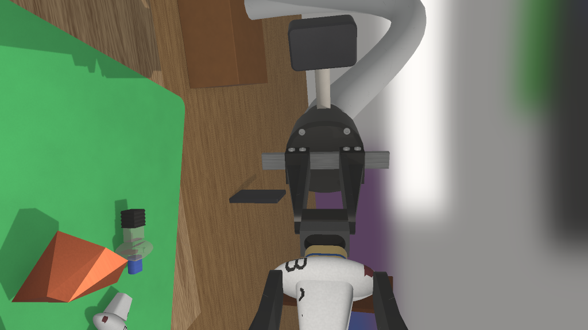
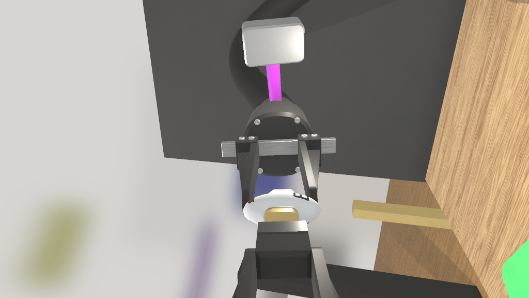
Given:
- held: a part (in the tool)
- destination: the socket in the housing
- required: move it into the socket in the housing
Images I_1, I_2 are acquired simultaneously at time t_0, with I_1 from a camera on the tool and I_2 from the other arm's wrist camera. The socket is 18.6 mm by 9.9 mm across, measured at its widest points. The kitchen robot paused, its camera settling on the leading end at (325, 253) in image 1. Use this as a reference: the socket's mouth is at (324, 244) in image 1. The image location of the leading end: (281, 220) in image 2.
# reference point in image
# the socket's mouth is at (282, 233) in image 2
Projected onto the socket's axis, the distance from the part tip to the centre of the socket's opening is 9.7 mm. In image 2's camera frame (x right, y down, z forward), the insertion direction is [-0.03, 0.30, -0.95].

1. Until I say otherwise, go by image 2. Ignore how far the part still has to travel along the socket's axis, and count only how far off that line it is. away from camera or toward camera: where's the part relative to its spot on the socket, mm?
toward camera, 1.7 mm
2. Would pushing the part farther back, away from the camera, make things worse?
No
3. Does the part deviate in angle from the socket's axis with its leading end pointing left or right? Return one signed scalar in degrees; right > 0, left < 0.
-2
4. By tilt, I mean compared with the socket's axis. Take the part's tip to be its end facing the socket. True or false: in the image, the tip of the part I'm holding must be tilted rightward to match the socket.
True
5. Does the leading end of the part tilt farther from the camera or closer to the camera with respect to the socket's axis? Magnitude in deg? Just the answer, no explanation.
10° closer
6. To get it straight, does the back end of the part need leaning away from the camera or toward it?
Toward the camera
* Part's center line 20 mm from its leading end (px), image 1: (324, 290)
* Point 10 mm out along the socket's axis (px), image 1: (324, 256)
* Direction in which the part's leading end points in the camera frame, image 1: [0.11, -0.48, 0.87]
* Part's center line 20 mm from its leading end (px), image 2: (281, 207)
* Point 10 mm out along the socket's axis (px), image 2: (282, 222)
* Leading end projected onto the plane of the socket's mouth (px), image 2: (281, 230)
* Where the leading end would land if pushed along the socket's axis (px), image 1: (325, 240)
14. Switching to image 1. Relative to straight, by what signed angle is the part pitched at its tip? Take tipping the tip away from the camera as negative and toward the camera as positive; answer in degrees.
+10°
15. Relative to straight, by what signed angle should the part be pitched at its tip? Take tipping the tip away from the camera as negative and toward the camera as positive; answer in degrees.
-10°
